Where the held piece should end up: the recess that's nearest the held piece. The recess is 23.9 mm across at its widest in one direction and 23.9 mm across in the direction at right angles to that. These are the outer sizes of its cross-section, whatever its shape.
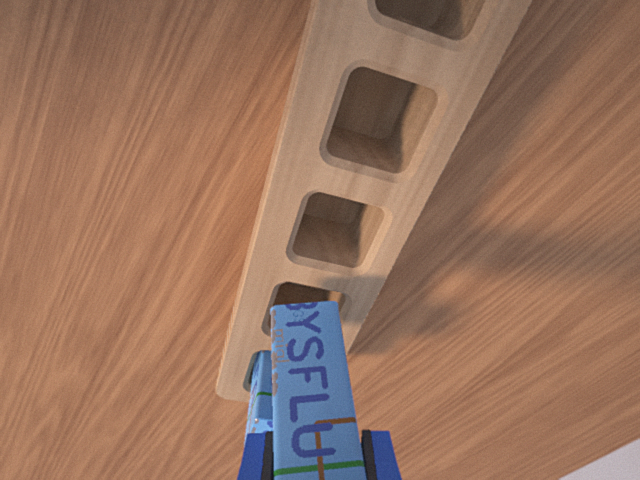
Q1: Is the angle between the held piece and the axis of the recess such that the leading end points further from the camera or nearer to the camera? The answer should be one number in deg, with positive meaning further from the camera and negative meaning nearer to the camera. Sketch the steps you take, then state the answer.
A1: If it were straight, the held piece would be seen about 46° from end-on
It's seen about 58° from end-on
Its back end leans 58 - 46 = 12° further from the camera, so its leading end points nearer to the camera
Answer: -12
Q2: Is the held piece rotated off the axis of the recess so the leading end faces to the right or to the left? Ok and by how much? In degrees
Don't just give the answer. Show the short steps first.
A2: Leading end at [304, 320]
30 mm back along its center line: [313, 415]
If it were straight, that would be at [305, 405]
The difference has a component of 8.0 px to the right
At about 3.77 px/mm, that's 8.0 / 3.77 = 2.1 mm
Its back end leans asin(2.1 / 30) = 4° that way, so its leading end points to the left
Answer: left, 4 degrees
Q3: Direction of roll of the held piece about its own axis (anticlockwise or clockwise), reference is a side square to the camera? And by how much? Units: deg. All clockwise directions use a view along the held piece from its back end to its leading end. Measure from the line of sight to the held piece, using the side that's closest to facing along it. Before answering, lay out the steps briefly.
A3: Across its leading end, its midline runs from [272, 323] to [336, 318]
Square to the camera, that would run from [272, 324] to [336, 317]
So it's rolled about 2° clockwise
Answer: clockwise, 2 degrees
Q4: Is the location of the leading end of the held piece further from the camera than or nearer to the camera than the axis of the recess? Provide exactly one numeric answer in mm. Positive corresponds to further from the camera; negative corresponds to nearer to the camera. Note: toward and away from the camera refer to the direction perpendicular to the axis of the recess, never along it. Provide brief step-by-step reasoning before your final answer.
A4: Leading end at [304, 320], recess at [305, 315]
Gap along the axis ≈ 9.6 mm
Pushed straight in, it lands at [304, 300]
Its miss has a component of 15.2 px nearer to the camera
Scale that way ≈ 2.09 px/mm
Offset = 15.2 / 2.09 = 7.3 mm
Answer: -7.3
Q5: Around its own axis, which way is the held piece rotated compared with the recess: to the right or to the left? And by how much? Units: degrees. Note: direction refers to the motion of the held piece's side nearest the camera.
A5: left, 18 degrees
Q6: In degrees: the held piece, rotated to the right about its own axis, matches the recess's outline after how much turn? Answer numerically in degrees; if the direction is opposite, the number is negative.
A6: 18
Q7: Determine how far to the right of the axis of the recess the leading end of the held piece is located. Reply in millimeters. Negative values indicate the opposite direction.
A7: -0.3
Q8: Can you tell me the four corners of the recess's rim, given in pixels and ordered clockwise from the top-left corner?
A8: [281, 283], [349, 298], [327, 343], [264, 332]
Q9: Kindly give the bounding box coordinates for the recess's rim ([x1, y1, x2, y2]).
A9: [264, 283, 349, 343]
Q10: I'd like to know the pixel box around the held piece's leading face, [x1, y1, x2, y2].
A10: [270, 299, 338, 340]
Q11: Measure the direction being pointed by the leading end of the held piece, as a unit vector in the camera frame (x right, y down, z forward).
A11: [-0.10, -0.72, 0.68]
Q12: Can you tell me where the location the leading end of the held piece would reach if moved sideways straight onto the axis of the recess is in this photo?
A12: [305, 336]
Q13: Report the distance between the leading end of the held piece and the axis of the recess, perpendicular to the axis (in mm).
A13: 7.3 mm
